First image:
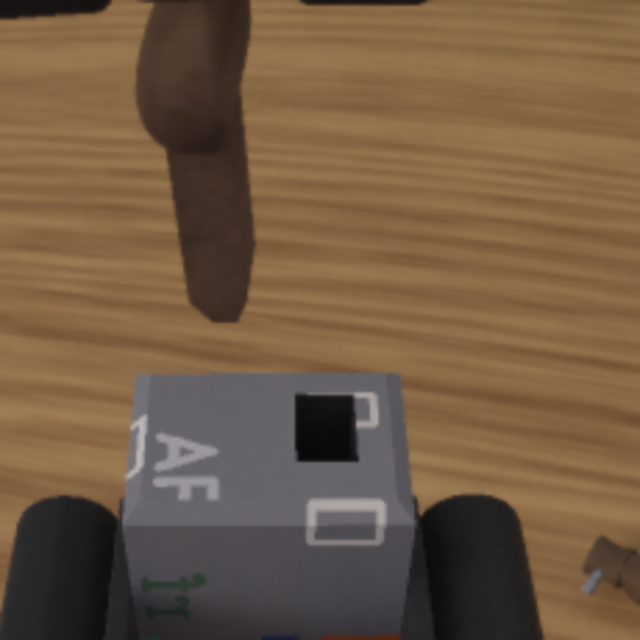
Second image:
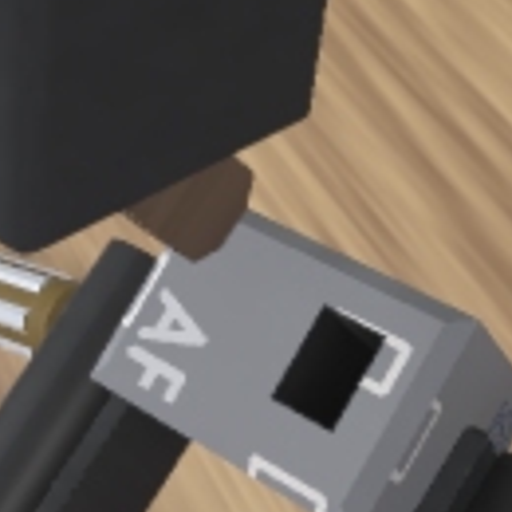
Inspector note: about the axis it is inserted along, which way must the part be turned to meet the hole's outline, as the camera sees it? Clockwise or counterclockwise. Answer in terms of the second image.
counterclockwise
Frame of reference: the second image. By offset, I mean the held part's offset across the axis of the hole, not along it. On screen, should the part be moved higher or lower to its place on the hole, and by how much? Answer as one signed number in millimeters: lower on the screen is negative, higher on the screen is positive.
-8.2 mm
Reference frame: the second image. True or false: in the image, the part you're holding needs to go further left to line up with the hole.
False
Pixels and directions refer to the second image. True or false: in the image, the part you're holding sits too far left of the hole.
True
